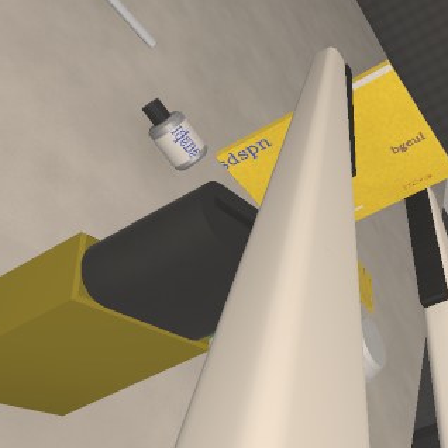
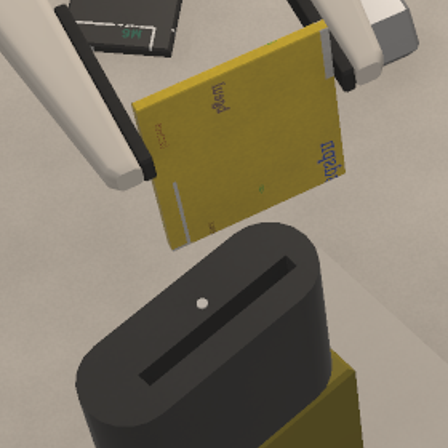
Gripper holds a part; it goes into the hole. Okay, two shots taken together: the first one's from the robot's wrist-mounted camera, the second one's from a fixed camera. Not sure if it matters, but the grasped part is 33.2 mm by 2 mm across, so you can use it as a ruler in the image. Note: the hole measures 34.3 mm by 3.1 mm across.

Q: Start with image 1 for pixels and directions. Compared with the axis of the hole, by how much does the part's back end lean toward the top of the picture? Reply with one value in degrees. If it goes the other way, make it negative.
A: 0
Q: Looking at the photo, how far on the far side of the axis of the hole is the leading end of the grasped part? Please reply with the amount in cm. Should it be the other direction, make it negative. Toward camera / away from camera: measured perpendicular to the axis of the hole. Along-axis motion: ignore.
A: -1.62
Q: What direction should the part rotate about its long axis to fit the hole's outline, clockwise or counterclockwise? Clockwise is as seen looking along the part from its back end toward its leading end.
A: Counterclockwise
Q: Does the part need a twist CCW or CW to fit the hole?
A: It needs a 16° twist CCW.
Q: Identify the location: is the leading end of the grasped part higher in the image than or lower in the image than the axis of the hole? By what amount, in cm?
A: Higher, 0.53 cm
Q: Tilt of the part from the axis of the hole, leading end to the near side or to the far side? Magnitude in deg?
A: Near side, 1°
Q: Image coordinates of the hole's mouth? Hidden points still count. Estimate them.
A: [256, 228]
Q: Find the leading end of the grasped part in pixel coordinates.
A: [259, 203]
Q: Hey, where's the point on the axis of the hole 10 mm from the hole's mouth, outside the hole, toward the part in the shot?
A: [287, 212]
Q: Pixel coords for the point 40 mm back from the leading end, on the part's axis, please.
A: [409, 127]
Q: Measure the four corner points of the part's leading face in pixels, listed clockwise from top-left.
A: [216, 152], [297, 242], [297, 248], [215, 157]
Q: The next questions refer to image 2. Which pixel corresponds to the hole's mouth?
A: [218, 319]
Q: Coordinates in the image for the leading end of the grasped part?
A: [257, 208]
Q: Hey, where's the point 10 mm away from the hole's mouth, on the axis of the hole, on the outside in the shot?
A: [212, 291]
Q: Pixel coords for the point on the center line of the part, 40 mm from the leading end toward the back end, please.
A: [232, 78]
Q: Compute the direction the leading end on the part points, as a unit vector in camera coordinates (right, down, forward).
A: [0.02, 0.46, 0.89]
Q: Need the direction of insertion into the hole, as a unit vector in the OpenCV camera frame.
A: [0.01, 0.47, 0.88]
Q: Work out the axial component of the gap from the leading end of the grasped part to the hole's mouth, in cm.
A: 1.19 cm
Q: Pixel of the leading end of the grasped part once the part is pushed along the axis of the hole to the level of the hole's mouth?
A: [263, 243]
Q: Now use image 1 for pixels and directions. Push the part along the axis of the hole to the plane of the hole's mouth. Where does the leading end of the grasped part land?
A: [219, 223]
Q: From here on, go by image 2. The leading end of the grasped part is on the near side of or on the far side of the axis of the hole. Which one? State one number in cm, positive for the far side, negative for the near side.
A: 1.36
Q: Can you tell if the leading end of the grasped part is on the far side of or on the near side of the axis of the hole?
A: Far side
